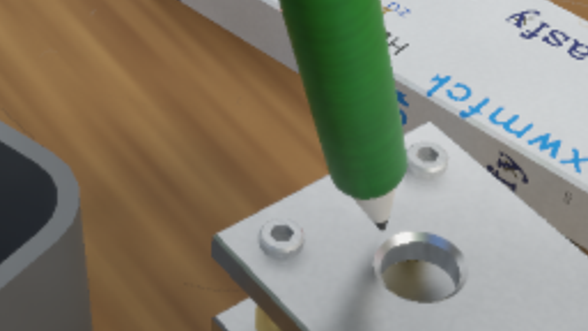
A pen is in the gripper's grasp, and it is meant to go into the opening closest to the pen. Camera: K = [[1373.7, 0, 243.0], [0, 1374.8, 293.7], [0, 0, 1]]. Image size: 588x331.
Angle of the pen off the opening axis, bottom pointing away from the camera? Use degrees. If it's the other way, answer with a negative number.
20.3

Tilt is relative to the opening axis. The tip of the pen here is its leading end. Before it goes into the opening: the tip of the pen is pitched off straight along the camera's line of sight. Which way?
Away from the lens

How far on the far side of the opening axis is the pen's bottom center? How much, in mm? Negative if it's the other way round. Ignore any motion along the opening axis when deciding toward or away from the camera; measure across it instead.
3.4

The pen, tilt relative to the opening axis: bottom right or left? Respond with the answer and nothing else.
Right

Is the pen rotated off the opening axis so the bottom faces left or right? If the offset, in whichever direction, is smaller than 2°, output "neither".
Right
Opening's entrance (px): x=420, y=266
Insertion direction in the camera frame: [-0.02, 0.64, 0.77]
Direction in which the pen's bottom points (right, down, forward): [0.19, 0.36, 0.91]
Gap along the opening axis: 1.6 mm
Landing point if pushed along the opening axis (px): x=381, y=237
